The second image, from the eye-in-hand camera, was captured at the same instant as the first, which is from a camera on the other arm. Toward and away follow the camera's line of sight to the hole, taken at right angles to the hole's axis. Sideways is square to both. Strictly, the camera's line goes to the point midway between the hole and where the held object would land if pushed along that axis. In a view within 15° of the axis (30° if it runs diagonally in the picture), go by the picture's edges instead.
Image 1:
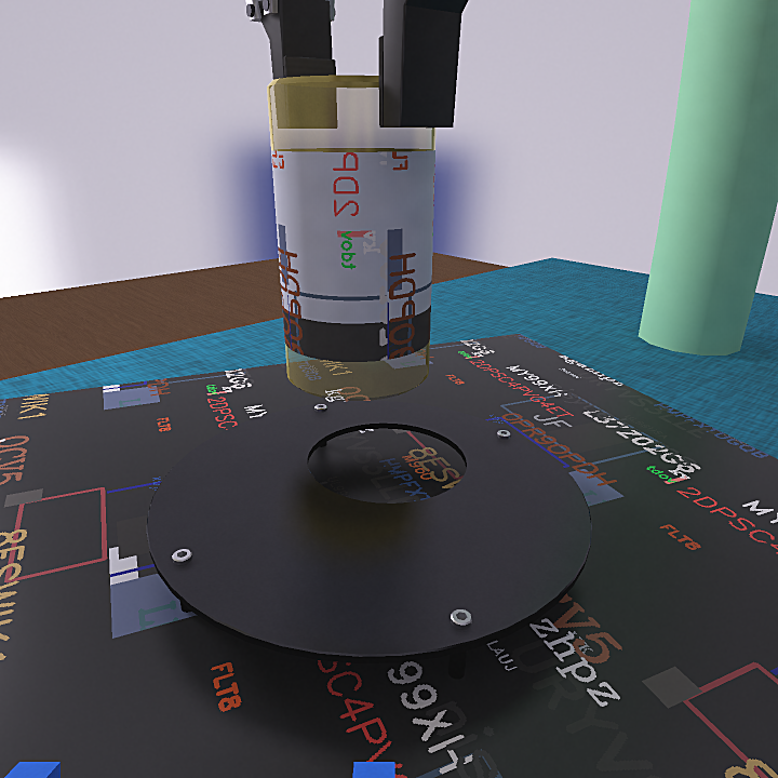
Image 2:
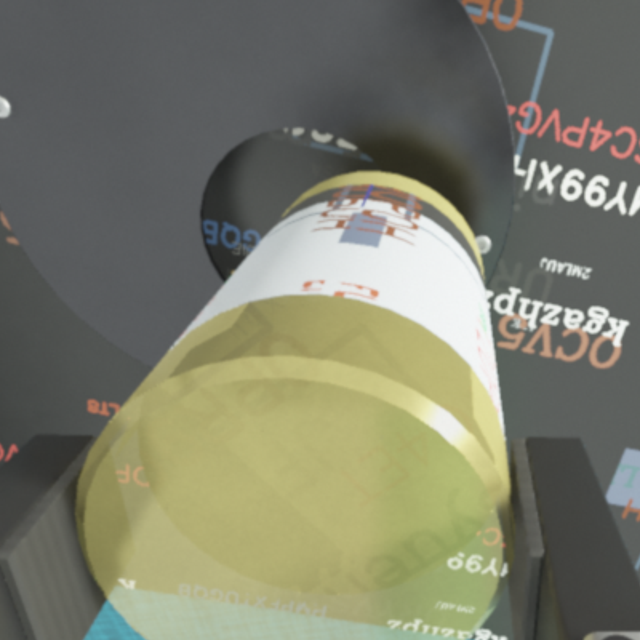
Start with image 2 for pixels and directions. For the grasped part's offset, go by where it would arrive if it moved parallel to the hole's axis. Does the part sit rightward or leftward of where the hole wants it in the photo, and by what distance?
Rightward, 24.7 mm
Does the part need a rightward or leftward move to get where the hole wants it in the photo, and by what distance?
Leftward, 24.7 mm
